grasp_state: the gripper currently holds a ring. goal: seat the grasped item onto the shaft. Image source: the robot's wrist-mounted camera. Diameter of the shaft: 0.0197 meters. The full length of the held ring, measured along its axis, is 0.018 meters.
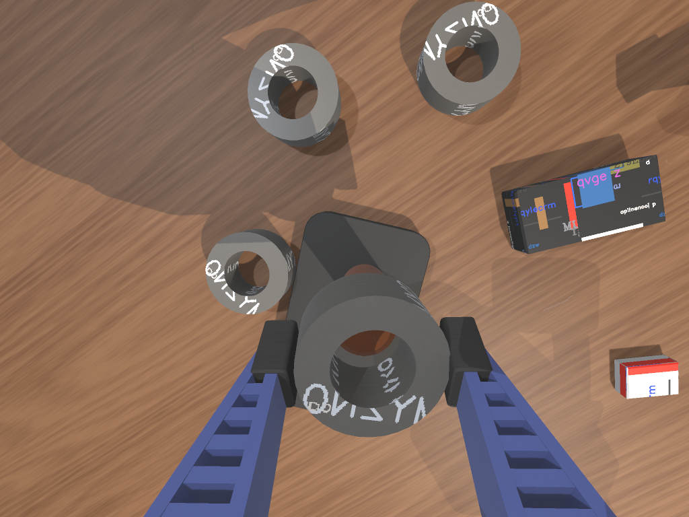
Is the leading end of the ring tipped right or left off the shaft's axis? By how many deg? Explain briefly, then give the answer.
Leading end at [364, 335]
10 mm back along its center line: [368, 353]
If it were straight, that would be at [364, 349]
The difference has a component of 4.3 px right
At about 3.98 px/mm, that's 4.3 / 3.98 = 1.1 mm
Its tail end leans asin(1.1 / 10) = 6° that way, so its leading end points left
Final answer: 6 degrees left

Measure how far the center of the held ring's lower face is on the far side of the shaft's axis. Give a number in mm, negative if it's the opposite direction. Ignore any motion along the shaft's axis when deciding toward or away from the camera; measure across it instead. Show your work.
Leading end at [364, 335], shaft at [364, 327]
Gap along the axis ≈ 5.9 mm
Pushed straight on, it lands at [364, 327]
Its miss has a component of 0.0 px farther from the camera
Scale that way ≈ 3.23 px/mm
Offset = 0.0 / 3.23 = 0.0 mm
Final answer: 0.0

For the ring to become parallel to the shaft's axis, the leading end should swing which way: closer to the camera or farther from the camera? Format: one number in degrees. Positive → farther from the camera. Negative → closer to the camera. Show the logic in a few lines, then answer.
Leading end at [364, 335]
10 mm back along its center line: [368, 353]
If it were straight, that would be at [364, 349]
The difference has a component of 3.2 px farther from the camera
At about 3.76 px/mm, that's 3.2 / 3.76 = 0.9 mm
Its tail end leans asin(0.9 / 10) = 5° that way, so its leading end points closer to the camera
Final answer: +5
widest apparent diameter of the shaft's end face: 53 px
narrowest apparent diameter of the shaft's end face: 50 px
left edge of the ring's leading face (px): [299, 337]
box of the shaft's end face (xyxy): [337, 302, 390, 352]
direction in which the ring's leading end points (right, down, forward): [-0.05, -0.24, 0.97]
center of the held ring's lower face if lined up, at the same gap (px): [364, 335]
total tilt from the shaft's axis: 8 degrees
